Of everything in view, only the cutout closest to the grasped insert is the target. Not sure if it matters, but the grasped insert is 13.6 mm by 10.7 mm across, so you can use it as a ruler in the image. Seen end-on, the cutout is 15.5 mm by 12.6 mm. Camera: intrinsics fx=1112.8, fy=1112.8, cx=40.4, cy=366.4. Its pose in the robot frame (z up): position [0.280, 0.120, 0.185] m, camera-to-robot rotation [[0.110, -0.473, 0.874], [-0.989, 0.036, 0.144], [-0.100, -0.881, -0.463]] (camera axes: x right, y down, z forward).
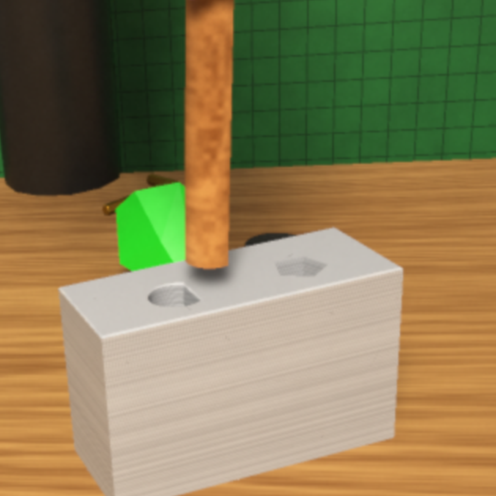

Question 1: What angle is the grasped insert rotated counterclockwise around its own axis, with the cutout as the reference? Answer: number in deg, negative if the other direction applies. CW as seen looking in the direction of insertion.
-12
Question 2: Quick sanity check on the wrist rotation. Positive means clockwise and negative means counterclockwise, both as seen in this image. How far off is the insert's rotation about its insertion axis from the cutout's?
12°
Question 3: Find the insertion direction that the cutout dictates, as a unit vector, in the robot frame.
[0.00, 0.00, -1.00]
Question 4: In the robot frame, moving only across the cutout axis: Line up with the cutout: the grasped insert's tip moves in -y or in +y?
+y
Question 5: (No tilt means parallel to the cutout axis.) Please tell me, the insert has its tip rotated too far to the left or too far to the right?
Too far to the left.
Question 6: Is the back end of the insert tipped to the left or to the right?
right
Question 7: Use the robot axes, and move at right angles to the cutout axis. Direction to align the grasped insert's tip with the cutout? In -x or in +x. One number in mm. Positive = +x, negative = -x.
-5
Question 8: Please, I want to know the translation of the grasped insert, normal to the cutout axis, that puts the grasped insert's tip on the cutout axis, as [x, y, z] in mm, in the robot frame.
[-5.0, 9.6, 0.0]
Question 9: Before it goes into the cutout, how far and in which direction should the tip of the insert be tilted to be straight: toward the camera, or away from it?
2° away from the camera
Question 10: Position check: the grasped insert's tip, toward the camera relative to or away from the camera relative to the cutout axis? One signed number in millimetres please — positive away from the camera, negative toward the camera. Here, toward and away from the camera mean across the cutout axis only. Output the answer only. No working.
5
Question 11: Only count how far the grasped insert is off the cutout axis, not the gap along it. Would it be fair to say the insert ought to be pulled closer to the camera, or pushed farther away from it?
pulled
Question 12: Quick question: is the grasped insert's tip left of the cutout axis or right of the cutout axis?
right
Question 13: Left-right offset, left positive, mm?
-10 mm
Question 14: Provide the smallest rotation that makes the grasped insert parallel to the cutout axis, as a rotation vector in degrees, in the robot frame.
[-2, -2, 0]
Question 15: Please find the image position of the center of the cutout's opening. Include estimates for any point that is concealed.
(175, 294)
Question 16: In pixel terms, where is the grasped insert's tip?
(209, 259)
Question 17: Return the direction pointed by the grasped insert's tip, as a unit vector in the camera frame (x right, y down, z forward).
[0.05, 0.90, 0.44]
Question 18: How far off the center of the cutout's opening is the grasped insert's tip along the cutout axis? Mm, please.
8 mm
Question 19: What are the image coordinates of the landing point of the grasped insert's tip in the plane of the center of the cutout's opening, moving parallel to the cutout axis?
(210, 285)
